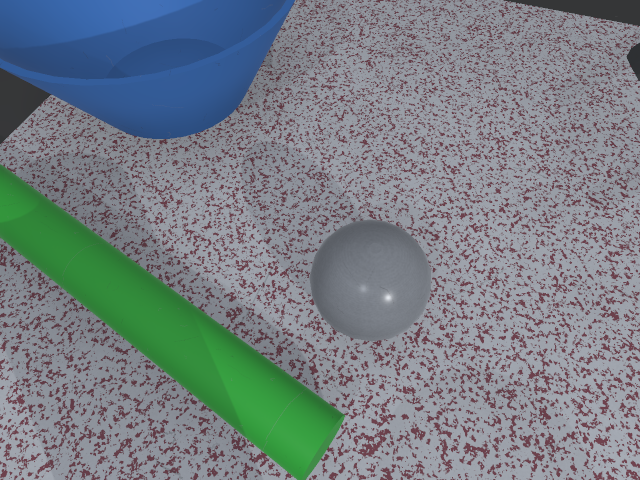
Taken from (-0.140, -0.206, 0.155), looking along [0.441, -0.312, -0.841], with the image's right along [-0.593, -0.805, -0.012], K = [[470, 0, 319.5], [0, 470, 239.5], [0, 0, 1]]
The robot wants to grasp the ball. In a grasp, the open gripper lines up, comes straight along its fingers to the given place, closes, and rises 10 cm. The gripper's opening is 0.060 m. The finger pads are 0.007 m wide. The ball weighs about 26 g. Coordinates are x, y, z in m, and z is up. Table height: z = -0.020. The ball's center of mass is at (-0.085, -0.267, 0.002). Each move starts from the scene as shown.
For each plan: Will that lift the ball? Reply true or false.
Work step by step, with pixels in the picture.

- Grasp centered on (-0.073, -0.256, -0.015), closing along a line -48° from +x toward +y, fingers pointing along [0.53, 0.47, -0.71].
Open fingertips: (310, 365) and (340, 232)
Their height above the table: 0.005 m
Way in: clear.
The fingers overlap it by 0.045 m from their tips.
Width at the pads: 0.043 m
Once gripped, the pads press on it head-on.
Weight: about 26 g
Center of mass: (369, 279)
The pads can hold that.
Answer: true

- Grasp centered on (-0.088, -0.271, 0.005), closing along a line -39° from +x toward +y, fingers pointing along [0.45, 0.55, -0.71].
Open fingertips: (386, 356) and (382, 209)
Their height above the table: 0.025 m
Way in: clear.
The fingers overlap it by 0.016 m from their tips.
Width at the pads: 0.041 m
Once gripped, the pads press on it about 15° from head-on.
Weight: about 26 g
Center of mass: (369, 279)
The pads can hold that.
Answer: true

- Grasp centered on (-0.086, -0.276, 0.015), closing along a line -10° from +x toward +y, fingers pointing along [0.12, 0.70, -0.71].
Open fingertips: (353, 190) and (444, 322)
Their height above the table: 0.035 m
Way in: clear.
The fingers overlap it by 0.006 m from their tips.
They meet a corner or a slope.
That's too steep for friction to hold.
Answer: false

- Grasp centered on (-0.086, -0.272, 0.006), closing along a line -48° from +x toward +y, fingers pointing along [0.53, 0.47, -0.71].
Open fingertips: (371, 346) and (394, 203)
Their height above the table: 0.026 m
Way in: clear.
The fingers overlap it by 0.016 m from their tips.
Width at the pads: 0.041 m
Once gripped, the pads press on it about 15° from head-on.
Weight: about 26 g
Center of mass: (369, 279)
The pads can hold that.
Answer: true

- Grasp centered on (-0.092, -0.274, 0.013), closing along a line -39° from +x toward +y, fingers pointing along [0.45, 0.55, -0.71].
Open fingertips: (406, 351) and (399, 197)
Their height above the table: 0.033 m
Way in: clear.
The fingers overlap it by 0.007 m from their tips.
They meet a corner or a slope.
That's too steep for friction to hold.
Answer: false

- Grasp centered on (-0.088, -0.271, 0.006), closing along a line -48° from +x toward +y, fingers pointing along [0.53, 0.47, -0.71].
Open fingertips: (372, 354) and (395, 208)
Their height above the table: 0.026 m
Way in: clear.
The fingers overlap it by 0.016 m from their tips.
Width at the pads: 0.041 m
Once gripped, the pads press on it about 15° from head-on.
Weight: about 26 g
Center of mass: (369, 279)
The pads can hold that.
Answer: true
